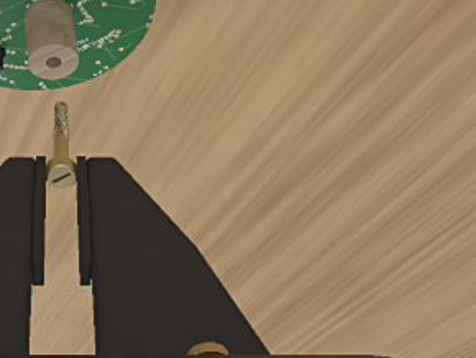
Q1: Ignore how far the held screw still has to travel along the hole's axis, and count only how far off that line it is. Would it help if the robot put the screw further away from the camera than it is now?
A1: Yes
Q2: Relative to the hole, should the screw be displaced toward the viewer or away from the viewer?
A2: Away from the viewer
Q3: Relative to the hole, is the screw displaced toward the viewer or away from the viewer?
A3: Toward the viewer
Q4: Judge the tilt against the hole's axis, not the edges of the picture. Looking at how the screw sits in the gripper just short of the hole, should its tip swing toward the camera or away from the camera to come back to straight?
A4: Its tip should swing 17.7° toward the camera.
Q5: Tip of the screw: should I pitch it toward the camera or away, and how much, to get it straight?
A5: Toward, 17.7°
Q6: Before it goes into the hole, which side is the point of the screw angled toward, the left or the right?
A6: It's angled toward the right.
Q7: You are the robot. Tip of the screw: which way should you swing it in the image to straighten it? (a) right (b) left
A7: b
